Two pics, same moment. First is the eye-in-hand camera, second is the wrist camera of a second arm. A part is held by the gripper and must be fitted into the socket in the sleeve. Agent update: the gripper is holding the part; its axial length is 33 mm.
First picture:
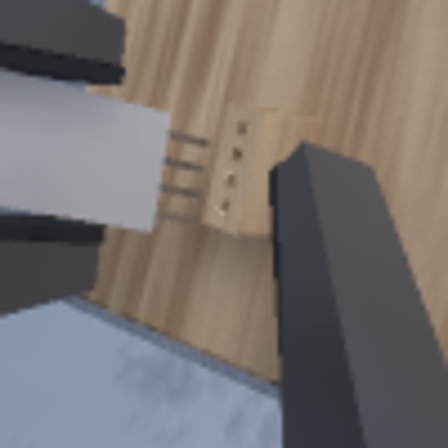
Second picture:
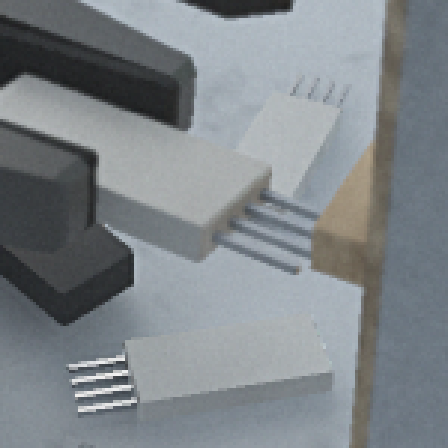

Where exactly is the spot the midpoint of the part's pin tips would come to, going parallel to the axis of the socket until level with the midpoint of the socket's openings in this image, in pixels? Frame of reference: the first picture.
[203, 182]

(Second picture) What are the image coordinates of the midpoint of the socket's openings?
[342, 203]

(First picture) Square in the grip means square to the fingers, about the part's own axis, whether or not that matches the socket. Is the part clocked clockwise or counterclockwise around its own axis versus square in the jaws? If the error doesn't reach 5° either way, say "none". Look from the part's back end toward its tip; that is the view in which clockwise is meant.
none

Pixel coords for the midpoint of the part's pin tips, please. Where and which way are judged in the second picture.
[320, 246]

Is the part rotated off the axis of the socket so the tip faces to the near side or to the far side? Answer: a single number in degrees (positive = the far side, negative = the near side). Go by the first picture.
0.8

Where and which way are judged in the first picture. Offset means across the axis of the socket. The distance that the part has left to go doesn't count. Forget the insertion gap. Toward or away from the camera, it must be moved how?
Toward the camera

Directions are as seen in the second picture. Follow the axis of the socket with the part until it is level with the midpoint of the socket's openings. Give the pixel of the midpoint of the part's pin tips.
[329, 249]

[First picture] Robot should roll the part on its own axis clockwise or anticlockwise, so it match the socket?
clockwise

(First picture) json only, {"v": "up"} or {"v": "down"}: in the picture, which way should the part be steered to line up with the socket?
{"v": "up"}

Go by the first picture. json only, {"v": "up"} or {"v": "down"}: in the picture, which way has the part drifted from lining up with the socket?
{"v": "down"}

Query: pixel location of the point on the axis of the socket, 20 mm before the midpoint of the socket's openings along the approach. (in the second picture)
[119, 131]

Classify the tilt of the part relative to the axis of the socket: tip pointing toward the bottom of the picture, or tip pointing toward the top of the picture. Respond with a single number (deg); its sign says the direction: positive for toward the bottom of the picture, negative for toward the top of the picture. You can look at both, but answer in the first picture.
3.8

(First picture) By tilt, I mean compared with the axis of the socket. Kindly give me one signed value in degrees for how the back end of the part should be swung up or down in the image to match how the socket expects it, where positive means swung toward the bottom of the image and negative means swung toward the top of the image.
+3.8°

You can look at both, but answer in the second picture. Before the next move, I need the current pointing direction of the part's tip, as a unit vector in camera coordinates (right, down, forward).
[0.86, 0.35, -0.37]

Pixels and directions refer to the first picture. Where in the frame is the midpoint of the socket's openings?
[232, 167]

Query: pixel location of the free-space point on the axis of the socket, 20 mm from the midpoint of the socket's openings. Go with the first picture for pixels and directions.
[89, 150]

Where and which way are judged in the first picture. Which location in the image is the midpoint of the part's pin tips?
[199, 182]

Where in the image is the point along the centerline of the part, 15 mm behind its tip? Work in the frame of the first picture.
[96, 159]

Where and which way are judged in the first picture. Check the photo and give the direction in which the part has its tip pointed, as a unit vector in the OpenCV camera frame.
[0.68, 0.22, 0.70]
